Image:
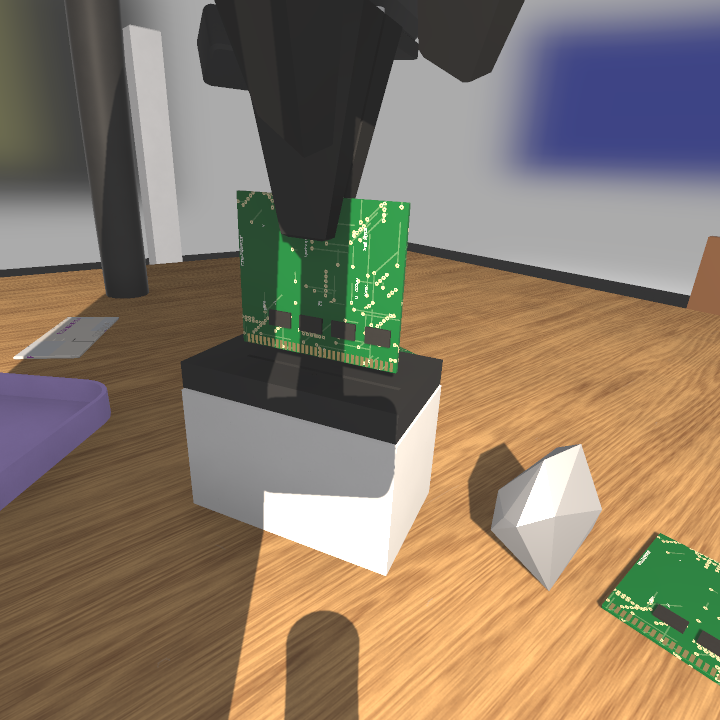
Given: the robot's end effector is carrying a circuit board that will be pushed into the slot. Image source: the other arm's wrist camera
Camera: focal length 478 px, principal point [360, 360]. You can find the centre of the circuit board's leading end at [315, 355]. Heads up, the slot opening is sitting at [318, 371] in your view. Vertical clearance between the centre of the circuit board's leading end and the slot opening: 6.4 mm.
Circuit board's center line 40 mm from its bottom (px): [316, 254]
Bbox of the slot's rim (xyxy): [247, 354, 398, 389]
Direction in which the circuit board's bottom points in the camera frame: [-0.04, 0.93, 0.37]
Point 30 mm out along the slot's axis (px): [319, 298]
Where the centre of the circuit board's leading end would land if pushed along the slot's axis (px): [315, 370]

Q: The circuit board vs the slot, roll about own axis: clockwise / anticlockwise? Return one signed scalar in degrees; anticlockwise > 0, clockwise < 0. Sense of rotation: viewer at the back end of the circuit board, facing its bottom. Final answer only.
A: 0

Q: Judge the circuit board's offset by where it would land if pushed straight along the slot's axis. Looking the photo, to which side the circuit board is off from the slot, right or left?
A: Left

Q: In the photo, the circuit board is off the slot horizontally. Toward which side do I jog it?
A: The right side

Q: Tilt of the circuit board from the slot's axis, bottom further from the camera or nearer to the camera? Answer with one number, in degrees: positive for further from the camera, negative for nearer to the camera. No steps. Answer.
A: 0
